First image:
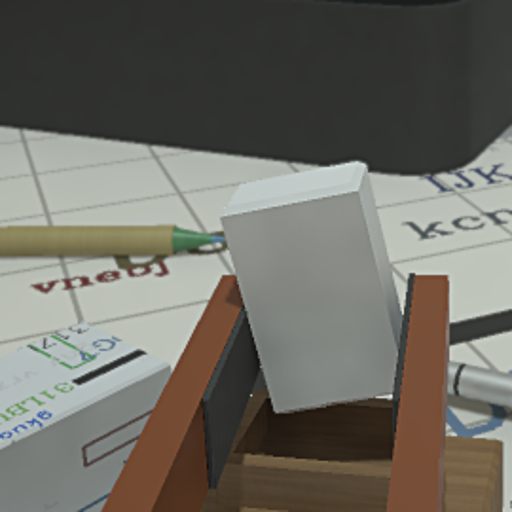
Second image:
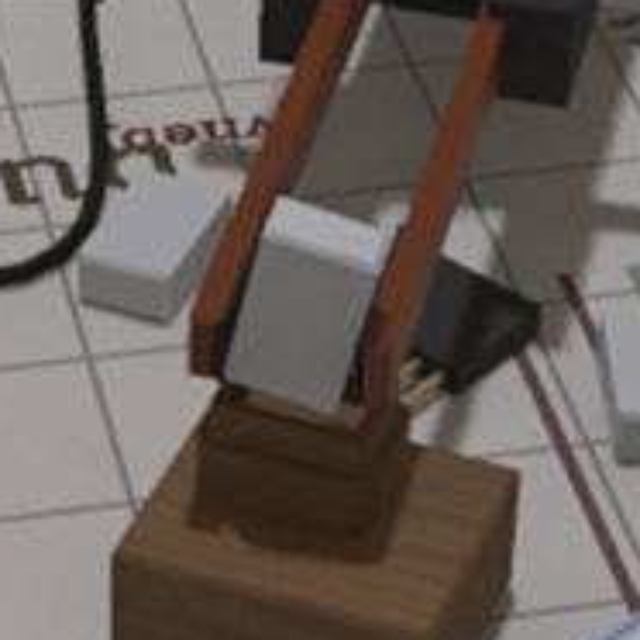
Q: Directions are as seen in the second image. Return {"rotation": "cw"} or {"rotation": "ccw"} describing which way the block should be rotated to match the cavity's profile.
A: {"rotation": "cw"}

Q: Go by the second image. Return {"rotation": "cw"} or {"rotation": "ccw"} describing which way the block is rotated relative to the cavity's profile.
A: {"rotation": "ccw"}

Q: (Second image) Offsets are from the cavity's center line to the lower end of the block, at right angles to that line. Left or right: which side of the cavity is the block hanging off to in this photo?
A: left

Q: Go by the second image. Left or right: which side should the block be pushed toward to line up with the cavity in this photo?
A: right

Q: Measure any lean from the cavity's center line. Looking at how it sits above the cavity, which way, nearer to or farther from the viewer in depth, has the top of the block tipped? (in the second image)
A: Toward the viewer

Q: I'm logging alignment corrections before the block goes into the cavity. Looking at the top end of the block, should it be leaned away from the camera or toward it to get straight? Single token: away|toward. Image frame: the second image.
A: away

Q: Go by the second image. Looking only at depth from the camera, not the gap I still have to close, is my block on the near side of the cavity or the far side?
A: It's on the near side.

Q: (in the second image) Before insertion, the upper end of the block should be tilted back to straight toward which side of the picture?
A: Left
